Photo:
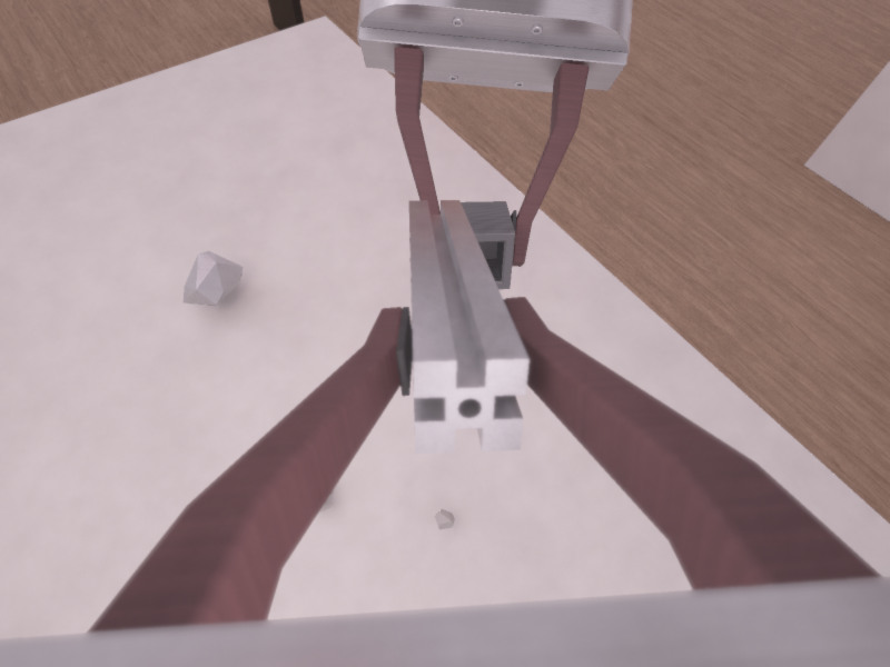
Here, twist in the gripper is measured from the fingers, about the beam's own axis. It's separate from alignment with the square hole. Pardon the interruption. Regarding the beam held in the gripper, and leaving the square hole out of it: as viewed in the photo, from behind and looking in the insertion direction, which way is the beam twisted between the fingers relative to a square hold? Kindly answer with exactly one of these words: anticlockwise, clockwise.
clockwise

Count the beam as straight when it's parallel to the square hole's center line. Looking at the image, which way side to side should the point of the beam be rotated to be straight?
Right

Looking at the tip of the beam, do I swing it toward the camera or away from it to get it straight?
Toward

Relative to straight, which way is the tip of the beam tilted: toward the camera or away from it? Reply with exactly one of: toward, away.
away

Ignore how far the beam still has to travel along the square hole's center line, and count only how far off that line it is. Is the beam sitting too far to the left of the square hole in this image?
Yes

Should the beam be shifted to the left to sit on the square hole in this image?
No

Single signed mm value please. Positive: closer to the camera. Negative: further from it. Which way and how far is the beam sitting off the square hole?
23.7
